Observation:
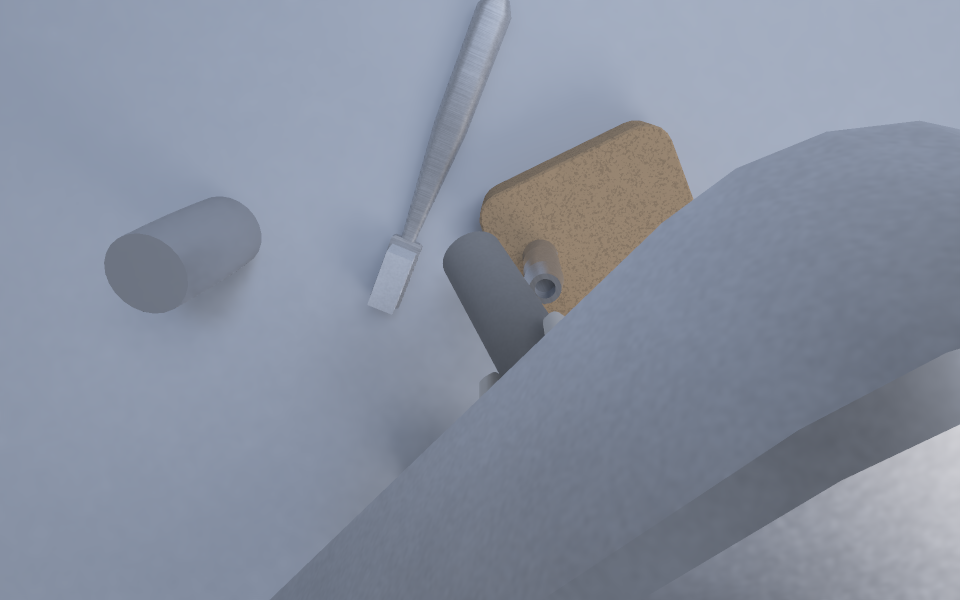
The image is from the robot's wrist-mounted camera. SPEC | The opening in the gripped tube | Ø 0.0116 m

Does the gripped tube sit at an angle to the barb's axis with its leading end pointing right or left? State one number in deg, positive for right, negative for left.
-24

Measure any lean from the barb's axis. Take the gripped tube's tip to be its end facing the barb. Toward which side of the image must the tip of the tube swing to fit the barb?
Right

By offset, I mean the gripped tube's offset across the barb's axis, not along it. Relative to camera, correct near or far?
Far

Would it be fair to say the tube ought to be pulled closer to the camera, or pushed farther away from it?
pushed

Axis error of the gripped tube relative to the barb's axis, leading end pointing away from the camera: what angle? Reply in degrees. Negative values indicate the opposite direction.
-23

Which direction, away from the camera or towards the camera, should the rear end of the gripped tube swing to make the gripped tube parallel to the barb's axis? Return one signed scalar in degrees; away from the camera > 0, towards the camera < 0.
-23
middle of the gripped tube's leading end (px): (471, 256)
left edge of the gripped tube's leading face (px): (442, 264)
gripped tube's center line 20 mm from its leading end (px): (502, 307)
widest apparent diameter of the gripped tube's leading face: 62 px
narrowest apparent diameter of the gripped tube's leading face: 45 px
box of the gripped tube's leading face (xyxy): [442, 230, 500, 281]
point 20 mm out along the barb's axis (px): (549, 318)
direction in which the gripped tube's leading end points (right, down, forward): [-0.36, -0.64, 0.68]
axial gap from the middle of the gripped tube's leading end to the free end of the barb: 5.3 mm
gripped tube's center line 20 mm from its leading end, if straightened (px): (465, 282)
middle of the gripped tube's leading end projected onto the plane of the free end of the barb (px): (473, 250)
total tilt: 32°
